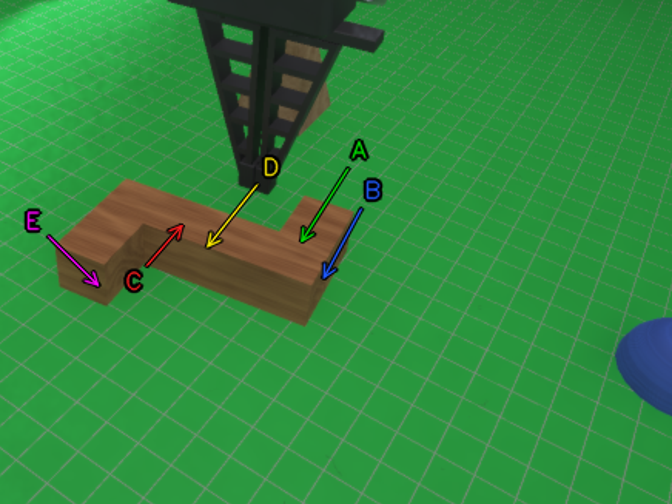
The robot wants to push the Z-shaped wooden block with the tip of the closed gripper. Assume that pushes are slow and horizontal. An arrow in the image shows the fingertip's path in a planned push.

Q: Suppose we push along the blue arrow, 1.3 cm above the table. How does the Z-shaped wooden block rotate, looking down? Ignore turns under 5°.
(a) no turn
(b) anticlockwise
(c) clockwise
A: c
